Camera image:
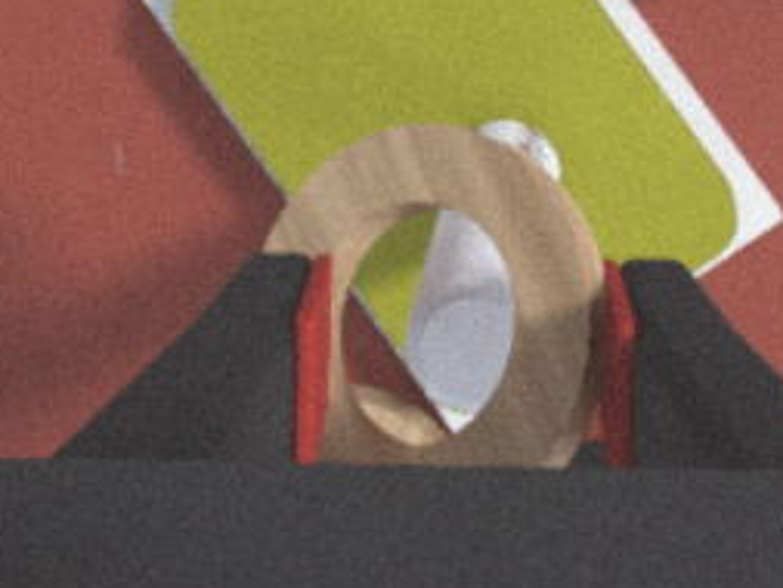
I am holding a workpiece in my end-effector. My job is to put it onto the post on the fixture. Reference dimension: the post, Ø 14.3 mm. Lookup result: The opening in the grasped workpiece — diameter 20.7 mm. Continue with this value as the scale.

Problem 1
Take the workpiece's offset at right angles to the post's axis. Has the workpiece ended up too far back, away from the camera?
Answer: No
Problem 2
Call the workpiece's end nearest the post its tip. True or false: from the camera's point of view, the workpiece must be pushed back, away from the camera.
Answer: True
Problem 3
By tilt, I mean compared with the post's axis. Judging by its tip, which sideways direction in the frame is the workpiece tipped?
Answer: Right
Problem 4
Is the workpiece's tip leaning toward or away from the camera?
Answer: It's leaning away from the camera.
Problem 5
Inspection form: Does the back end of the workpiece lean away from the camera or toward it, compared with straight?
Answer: The back end leans 23° toward the camera.
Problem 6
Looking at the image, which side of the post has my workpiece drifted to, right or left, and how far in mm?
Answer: Left, 4.0 mm
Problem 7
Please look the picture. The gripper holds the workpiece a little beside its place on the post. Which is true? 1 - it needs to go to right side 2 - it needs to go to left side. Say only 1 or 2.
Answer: 1
